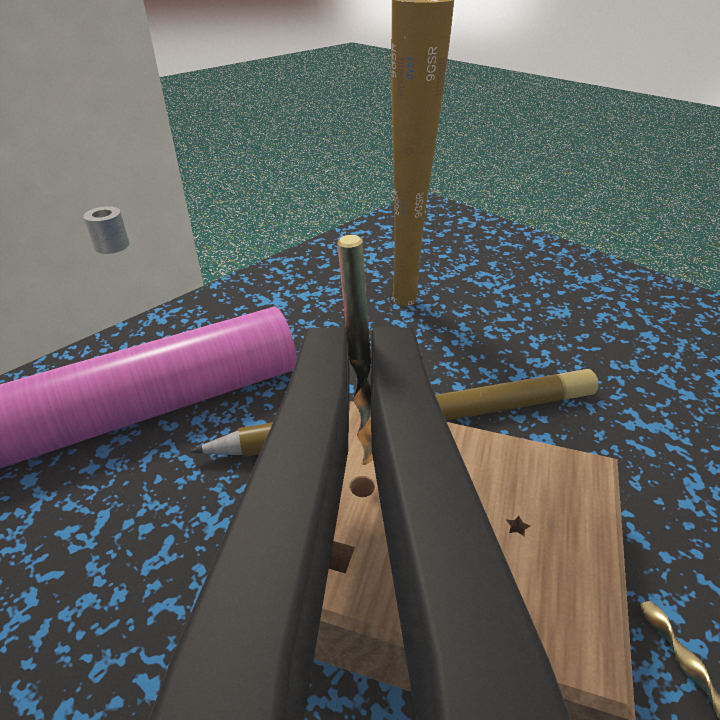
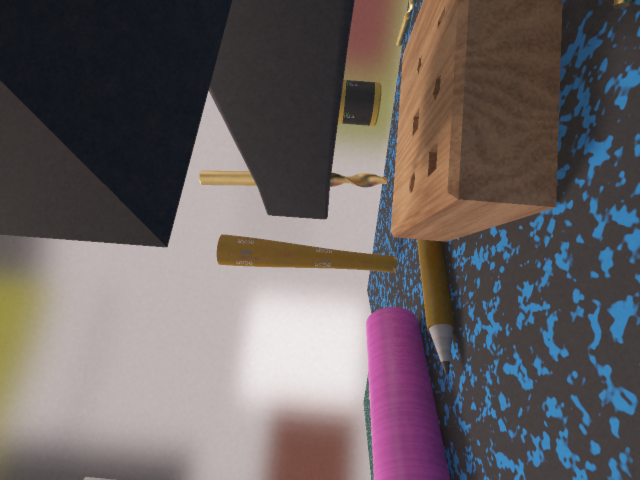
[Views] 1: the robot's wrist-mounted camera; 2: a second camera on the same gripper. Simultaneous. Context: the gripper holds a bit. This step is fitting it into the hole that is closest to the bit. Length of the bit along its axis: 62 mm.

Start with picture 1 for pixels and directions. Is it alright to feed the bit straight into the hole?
No. Swing the bit's back end 4° to the right, pivoting on its leading end. Shift the bit 1.5 mm to the left and 2.5 mm nearer to the camera. Then slide it straight in.
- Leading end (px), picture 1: (368, 459)
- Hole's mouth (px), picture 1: (362, 486)
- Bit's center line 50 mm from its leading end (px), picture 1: (354, 295)
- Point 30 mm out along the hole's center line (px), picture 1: (362, 405)
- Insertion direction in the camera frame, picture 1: [0.00, 0.77, 0.63]
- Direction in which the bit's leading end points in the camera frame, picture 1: [0.07, 0.78, 0.62]
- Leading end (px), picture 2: (385, 180)
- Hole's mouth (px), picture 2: (411, 182)
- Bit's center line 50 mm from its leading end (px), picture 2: (237, 178)
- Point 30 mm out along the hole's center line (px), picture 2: (320, 174)
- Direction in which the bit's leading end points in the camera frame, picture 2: [1.00, 0.02, 0.00]
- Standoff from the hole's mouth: 8.1 mm
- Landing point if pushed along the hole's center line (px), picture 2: (409, 182)
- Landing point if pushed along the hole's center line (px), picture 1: (368, 479)
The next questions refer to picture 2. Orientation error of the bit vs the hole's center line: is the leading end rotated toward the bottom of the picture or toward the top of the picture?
Up
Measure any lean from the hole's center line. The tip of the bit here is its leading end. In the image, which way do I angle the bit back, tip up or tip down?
Tip down
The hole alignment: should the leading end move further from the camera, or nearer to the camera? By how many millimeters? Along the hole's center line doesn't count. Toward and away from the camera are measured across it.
Nearer, 2.9 mm
